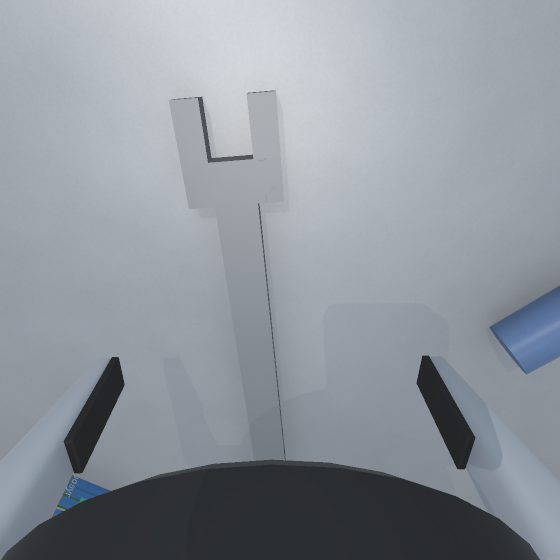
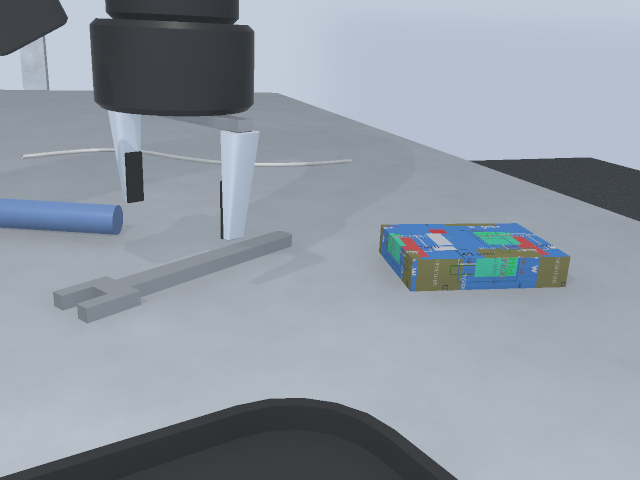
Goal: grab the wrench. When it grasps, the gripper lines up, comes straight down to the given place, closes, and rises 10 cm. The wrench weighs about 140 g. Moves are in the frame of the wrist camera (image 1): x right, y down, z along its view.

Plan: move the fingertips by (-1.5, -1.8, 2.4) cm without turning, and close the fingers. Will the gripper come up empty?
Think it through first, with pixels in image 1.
Open fingertips: (107, 303) and (354, 303)
Their height above the table: 0.3 cm
Way in: clear.
The fingers overlap it by 0.5 cm from their tips.
Width at the pads: 1.3 cm
Once gripped, the pads press on it head-on.
Weight: about 140 g
Center of mass: (251, 314), 0.4 cm horizontally from the middle of where it's gripped
The pads can hold that.
Answer: No.

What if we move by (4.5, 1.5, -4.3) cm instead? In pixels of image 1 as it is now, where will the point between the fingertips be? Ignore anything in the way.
(509, 502)
